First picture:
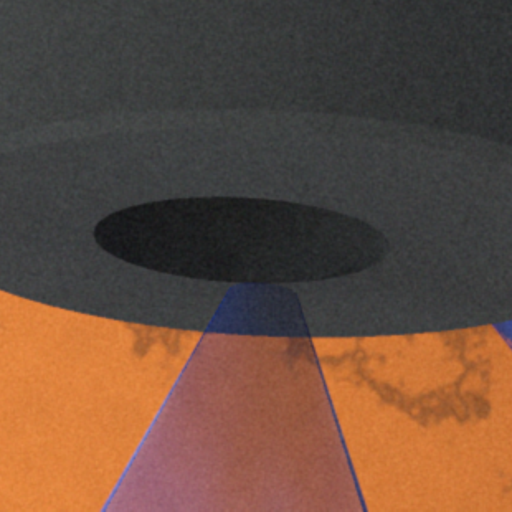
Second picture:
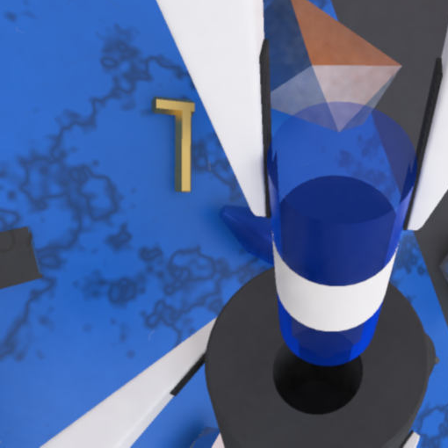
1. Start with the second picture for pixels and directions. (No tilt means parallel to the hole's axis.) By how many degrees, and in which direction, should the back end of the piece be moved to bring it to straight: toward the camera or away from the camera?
5°, away from the camera
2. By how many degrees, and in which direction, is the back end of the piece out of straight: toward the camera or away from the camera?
5°, toward the camera
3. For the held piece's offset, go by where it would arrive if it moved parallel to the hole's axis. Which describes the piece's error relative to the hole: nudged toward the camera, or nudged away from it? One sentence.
It's nudged away from the camera.
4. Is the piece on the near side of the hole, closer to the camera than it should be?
No
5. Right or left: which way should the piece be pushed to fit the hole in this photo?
It should be pushed to the left.
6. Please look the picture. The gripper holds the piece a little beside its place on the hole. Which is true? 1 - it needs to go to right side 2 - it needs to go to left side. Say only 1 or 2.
2
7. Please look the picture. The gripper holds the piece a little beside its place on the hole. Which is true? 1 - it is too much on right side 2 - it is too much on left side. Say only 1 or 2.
1
